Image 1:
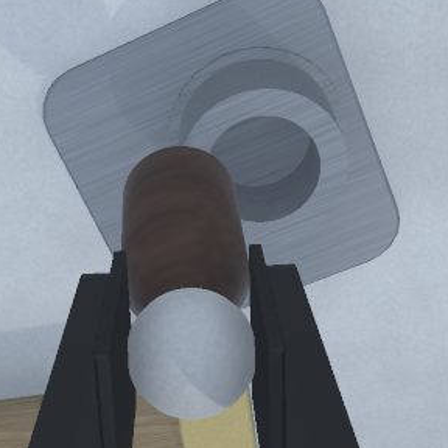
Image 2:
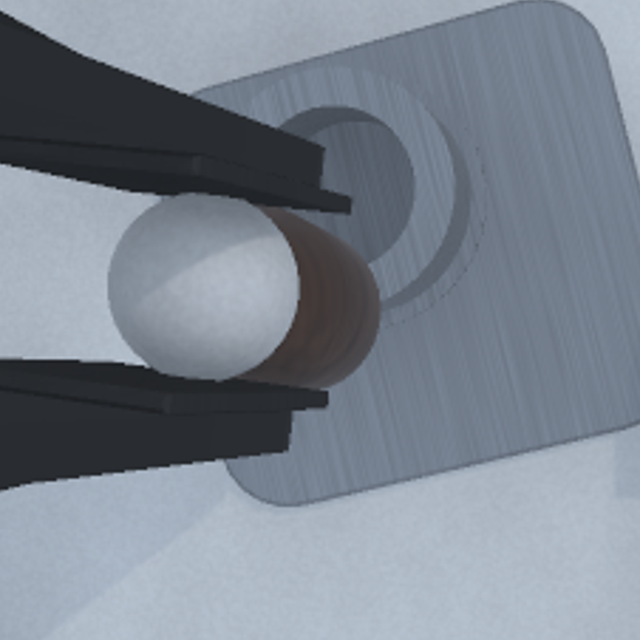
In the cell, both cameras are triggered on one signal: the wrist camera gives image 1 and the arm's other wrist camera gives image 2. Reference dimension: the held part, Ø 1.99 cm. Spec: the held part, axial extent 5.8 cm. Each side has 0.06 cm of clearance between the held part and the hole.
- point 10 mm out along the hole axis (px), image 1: (266, 192)
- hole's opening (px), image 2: (332, 189)
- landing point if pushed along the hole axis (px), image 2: (316, 311)
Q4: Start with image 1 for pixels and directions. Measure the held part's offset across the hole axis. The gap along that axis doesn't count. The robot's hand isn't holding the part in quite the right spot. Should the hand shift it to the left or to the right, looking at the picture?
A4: It should shift it to the right.
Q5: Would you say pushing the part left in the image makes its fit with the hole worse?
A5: Yes
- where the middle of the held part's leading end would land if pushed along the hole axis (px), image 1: (178, 174)
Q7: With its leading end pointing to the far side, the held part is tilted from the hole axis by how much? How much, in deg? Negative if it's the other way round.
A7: -1
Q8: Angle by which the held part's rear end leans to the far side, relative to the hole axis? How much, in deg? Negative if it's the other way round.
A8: 1
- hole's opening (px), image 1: (262, 170)
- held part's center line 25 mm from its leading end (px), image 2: (256, 299)
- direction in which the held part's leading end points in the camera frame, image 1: [0.03, -0.54, 0.84]
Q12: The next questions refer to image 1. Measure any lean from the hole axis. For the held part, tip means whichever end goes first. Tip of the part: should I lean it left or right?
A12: Right.
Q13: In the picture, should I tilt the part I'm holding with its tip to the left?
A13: No
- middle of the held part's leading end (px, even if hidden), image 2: (299, 310)
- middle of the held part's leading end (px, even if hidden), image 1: (178, 197)
